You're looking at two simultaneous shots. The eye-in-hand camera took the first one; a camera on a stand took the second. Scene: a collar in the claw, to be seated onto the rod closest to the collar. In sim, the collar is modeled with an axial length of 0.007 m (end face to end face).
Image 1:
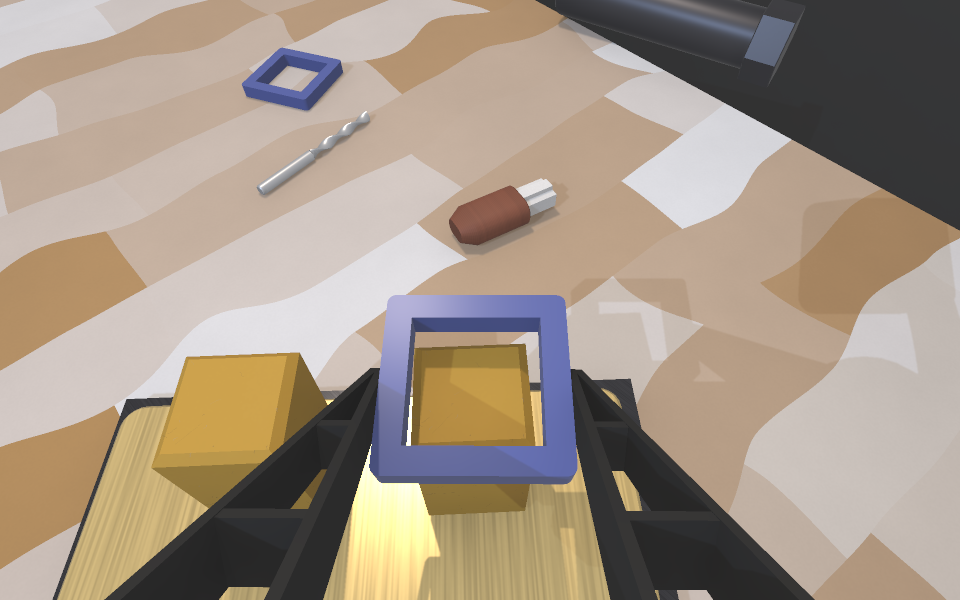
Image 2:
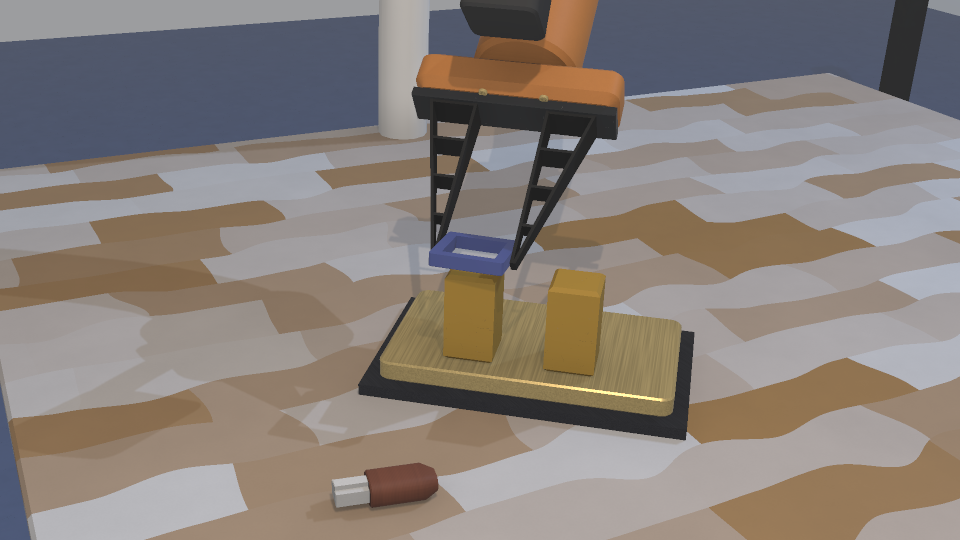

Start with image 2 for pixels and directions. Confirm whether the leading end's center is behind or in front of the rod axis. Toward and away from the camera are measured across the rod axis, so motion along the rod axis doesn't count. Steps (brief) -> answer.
Image 2: leading end at (474, 259), rod at (475, 267)
Image 1: leading end at (475, 390), rod at (471, 392)
Let g be the gap along the axis, d the offset away from image 2's camera, and s the offset to the right in image 2
s ≈ -0.6 mm
In image 2 it looks 4.2 mm out along the axis: 0.91 g + 0.42 d = 4.2
In image 1 it looks 0.4 mm out along the axis: 0.45 g - 0.88 d - 0.16 s = 0.4
Solving: g = 3.9 mm, d = 1.6 mm
So: behind
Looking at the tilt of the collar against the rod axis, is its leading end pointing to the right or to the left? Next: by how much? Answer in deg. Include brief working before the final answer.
Leading end at (474, 259)
10 mm back along its center line: (475, 240)
If it were straight, that would be at (474, 241)
The difference has a component of 0.6 px to the right
At about 1.97 px/mm, that's 0.6 / 1.97 = 0.3 mm
Its rear end leans asin(0.3 / 10) = 2° that way, so its leading end points to the left
So: 2 degrees left
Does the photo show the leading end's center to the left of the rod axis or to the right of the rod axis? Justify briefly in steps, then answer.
Leading end at (474, 259), rod at (475, 267)
Gap along the axis ≈ 3.9 mm
Pushed straight on, it lands at (474, 266)
Its miss has a component of 1.3 px to the left
Scale that way ≈ 1.96 px/mm
Offset = 1.3 / 1.96 = 0.7 mm
So: left
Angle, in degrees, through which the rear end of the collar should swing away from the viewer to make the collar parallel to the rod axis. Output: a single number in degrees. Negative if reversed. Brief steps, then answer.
Leading end at (474, 259)
10 mm back along its center line: (475, 240)
If it were straight, that would be at (474, 241)
The difference has a component of 0.7 px away from the viewer
At about 0.79 px/mm, that's 0.7 / 0.79 = 0.9 mm
Its rear end leans asin(0.9 / 10) = 5° that way, so its leading end points toward the viewer
So: -5
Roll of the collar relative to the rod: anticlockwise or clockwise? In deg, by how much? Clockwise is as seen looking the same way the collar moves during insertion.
3 degrees clockwise
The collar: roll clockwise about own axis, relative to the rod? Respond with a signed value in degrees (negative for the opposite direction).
3
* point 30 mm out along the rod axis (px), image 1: (467, 314)
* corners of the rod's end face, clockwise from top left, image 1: (422, 350), (518, 346), (526, 438), (419, 443)
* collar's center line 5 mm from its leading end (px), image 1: (475, 381)
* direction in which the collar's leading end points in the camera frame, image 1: [0.01, 0.51, 0.86]
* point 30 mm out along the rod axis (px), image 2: (477, 213)
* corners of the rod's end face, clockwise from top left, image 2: (459, 256), (500, 261), (492, 279), (449, 274)
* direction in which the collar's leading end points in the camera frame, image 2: [-0.06, 0.94, 0.34]
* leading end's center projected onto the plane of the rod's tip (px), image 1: (476, 398)
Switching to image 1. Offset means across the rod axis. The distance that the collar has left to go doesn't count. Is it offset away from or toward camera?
Toward
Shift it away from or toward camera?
Away
